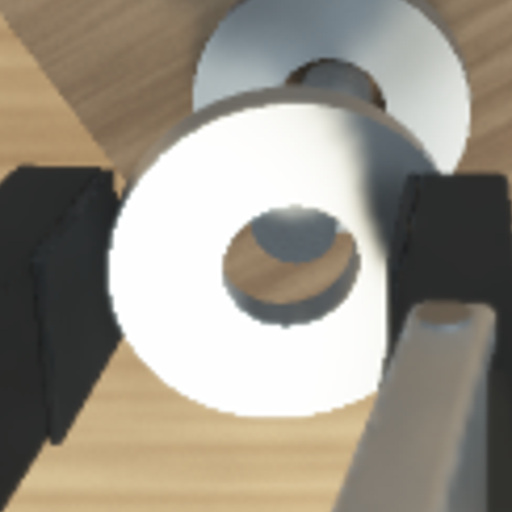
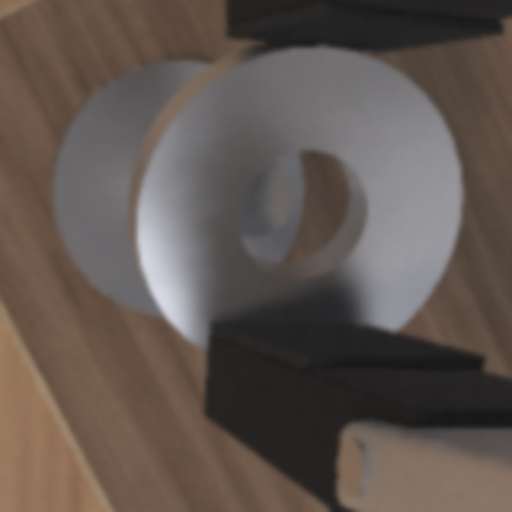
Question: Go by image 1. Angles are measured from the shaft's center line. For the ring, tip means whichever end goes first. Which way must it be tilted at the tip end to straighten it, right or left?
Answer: right
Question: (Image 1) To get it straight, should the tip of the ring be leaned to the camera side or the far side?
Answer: Lean it 5.0° to the camera side.
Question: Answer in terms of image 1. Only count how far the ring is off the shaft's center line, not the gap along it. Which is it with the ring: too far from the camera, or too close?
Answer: Too close to the camera, 2 mm.
